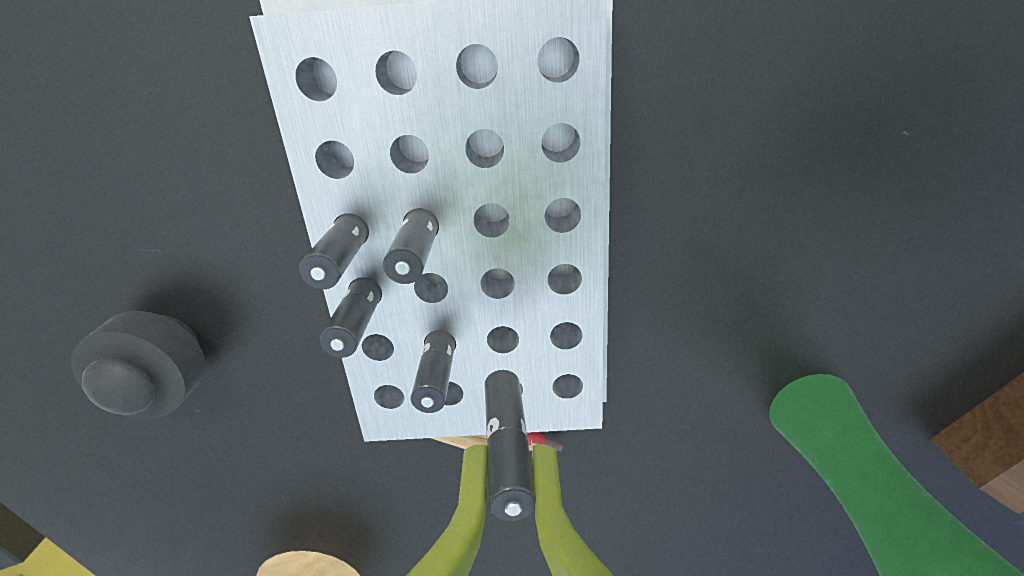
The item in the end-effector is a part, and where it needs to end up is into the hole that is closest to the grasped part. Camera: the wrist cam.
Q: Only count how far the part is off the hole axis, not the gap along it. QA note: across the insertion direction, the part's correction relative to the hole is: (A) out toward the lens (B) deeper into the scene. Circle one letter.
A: B

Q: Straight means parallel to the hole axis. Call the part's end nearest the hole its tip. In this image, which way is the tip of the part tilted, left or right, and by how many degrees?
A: Left, 4 degrees

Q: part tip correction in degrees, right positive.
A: 4

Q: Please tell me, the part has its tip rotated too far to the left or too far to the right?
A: Too far to the left.
